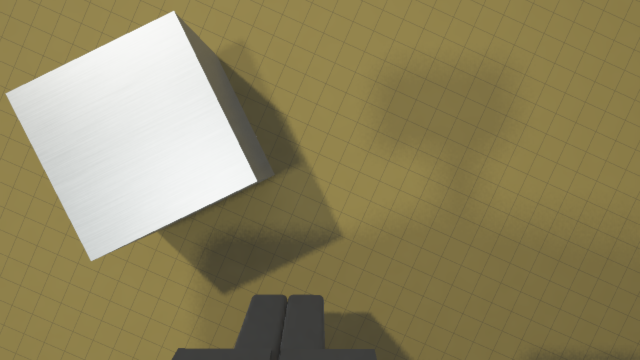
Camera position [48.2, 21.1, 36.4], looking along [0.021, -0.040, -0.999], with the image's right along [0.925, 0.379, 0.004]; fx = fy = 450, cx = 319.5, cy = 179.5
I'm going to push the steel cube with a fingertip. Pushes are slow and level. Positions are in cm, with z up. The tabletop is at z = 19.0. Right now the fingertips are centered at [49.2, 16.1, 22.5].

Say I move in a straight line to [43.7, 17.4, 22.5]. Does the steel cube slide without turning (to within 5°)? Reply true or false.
false
